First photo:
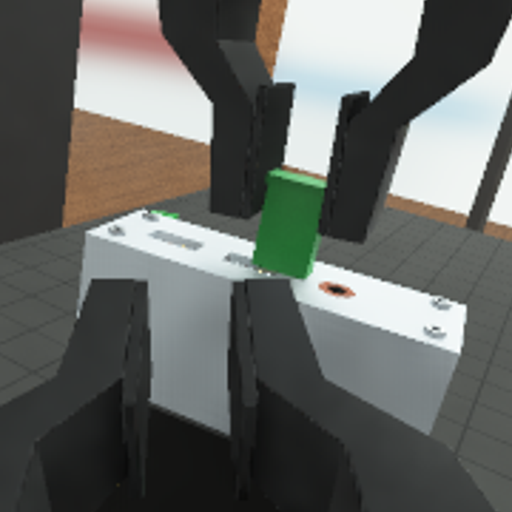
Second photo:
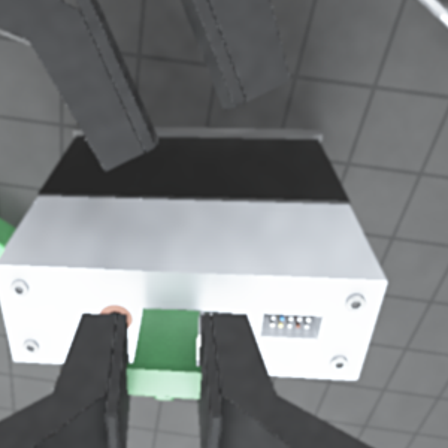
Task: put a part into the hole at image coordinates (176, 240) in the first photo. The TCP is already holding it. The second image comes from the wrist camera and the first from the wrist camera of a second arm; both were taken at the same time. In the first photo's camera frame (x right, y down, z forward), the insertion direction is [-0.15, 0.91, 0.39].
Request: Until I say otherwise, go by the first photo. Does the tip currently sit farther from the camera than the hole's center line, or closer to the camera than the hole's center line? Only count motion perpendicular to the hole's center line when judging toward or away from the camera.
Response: closer
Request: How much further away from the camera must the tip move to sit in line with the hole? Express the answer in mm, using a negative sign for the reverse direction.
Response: 9.8
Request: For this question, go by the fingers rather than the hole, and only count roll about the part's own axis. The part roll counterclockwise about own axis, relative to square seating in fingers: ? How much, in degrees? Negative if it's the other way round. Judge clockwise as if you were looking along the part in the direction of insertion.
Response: 0
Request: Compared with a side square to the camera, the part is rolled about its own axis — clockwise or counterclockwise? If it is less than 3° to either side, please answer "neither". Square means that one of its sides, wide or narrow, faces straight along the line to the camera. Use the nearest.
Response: clockwise
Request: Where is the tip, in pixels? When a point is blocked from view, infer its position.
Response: (281, 269)
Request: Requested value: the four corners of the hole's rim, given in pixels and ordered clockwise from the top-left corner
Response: (145, 235), (158, 229), (206, 244), (195, 251)
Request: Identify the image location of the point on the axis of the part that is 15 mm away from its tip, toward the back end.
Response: (296, 207)
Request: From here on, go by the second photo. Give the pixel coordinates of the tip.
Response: (170, 319)
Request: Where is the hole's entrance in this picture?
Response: (290, 326)
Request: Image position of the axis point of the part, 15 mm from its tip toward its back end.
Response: (165, 362)
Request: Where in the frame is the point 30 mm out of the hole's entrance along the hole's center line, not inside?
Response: (310, 425)
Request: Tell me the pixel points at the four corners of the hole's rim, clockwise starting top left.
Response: (262, 312), (323, 315), (318, 340), (259, 337)
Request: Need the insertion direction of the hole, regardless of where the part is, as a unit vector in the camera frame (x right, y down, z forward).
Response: [0.10, -0.60, 0.80]
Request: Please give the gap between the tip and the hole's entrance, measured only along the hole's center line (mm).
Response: 1.4
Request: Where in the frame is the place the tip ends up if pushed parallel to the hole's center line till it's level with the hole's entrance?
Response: (170, 316)
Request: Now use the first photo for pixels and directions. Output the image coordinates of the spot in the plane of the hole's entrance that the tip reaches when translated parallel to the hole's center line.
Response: (280, 274)
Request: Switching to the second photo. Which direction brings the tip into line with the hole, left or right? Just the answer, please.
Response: right
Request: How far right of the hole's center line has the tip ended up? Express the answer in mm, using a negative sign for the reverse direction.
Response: -27.5
